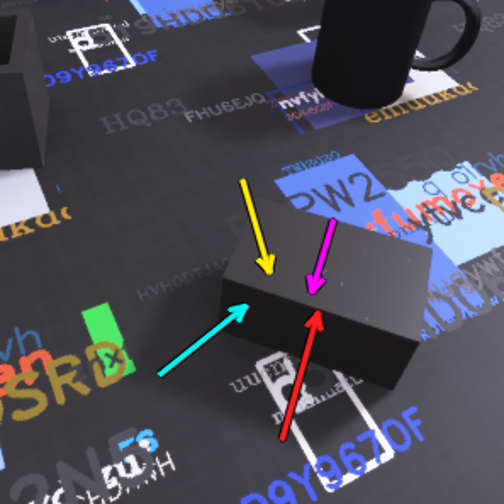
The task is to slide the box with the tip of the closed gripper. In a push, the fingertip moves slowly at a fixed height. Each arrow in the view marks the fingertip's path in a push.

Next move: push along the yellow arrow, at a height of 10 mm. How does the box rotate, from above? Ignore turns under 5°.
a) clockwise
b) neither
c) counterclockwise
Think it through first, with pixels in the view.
The push goes from (243, 181) to (269, 271).
In the view, it goes mostly down.
The center of mass is at (323, 290). Projected to the push's height, it's at (318, 304).
The push's line passes left of the center of mass.
Pushing down, left of the center of mass, turns it counterclockwise.
Answer: c
